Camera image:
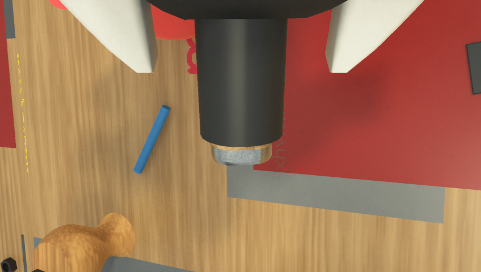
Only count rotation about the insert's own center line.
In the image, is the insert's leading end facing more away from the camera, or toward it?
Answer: away
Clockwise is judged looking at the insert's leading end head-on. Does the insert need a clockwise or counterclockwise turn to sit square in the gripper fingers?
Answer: counterclockwise
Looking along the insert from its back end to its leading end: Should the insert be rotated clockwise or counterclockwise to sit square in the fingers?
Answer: clockwise
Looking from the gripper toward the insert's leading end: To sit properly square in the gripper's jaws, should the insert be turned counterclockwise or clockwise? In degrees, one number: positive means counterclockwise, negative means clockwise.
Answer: -6
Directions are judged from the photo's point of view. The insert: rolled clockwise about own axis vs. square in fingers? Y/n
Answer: no
